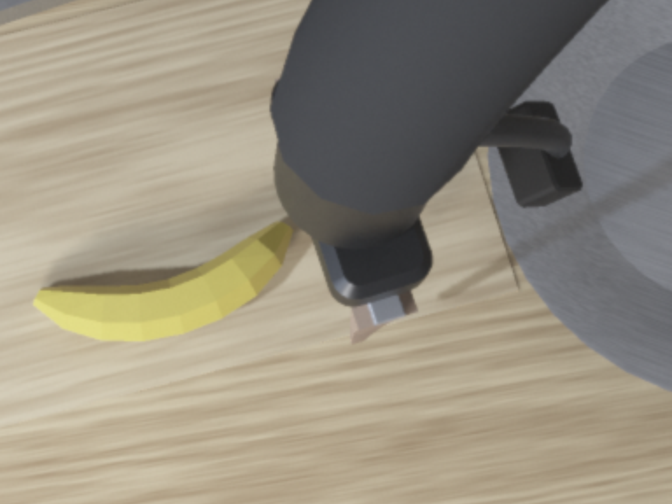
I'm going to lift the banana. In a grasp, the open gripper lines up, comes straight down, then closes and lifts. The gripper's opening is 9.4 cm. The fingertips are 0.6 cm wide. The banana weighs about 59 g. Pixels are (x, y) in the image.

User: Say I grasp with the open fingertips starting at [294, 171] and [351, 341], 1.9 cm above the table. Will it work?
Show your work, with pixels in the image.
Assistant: Way in: clear.
Between the pads: nothing. They close 2.0 cm to the side of it.
Answer: No
